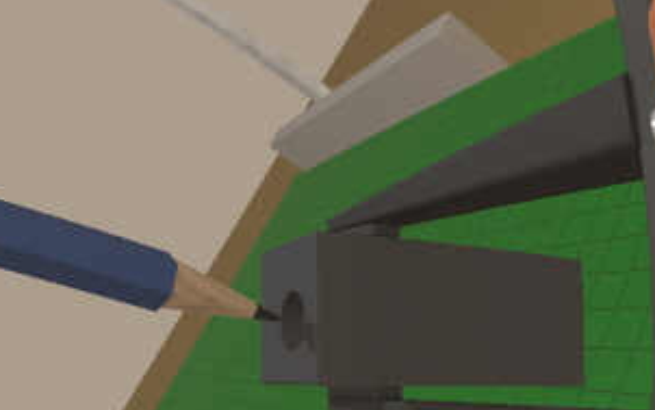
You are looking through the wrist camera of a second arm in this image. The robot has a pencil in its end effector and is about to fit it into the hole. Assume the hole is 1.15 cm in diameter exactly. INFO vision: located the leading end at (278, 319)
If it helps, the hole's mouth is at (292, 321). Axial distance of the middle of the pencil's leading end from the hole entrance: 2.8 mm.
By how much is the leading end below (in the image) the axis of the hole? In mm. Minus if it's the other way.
-0.3
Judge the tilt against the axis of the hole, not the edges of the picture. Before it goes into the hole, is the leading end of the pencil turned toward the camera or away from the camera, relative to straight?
away
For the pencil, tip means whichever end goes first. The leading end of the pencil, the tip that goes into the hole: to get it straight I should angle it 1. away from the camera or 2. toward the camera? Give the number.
2
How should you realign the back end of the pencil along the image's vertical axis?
Tilt it down
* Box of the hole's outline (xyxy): [280, 290, 304, 351]
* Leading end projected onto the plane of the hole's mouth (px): (292, 319)
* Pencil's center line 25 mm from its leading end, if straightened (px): (147, 315)
